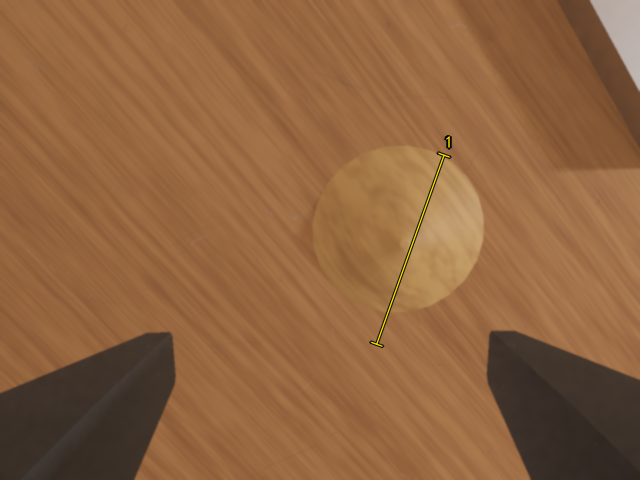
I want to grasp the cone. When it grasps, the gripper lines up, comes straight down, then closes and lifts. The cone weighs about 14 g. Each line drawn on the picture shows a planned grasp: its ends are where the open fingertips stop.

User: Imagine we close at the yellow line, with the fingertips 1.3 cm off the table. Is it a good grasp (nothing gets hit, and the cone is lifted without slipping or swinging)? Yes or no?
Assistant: No

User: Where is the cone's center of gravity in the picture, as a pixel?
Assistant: (399, 235)
